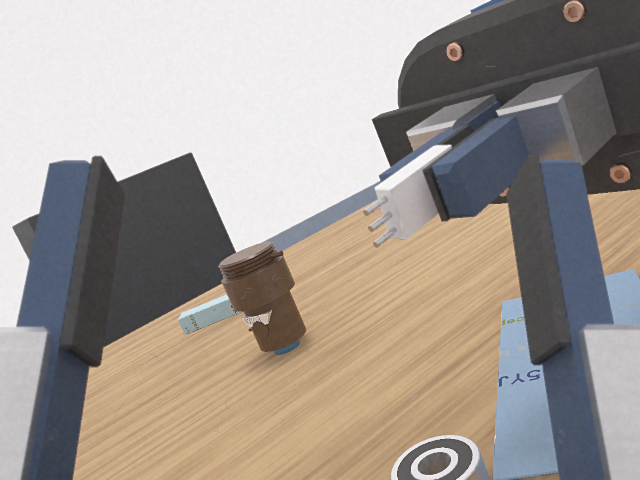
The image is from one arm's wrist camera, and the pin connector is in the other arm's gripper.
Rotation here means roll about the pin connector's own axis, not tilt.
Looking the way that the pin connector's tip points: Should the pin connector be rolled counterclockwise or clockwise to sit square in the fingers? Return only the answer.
Clockwise

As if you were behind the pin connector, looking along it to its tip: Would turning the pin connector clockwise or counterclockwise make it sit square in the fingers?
Clockwise

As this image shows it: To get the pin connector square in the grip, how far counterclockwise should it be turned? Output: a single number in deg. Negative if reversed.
8
